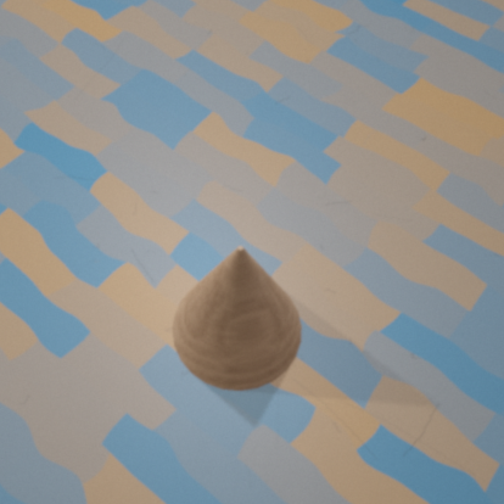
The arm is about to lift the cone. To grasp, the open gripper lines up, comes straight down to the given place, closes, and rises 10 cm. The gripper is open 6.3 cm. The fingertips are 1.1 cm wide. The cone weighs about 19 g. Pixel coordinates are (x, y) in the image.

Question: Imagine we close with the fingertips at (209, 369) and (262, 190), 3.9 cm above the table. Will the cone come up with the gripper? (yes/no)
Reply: yes
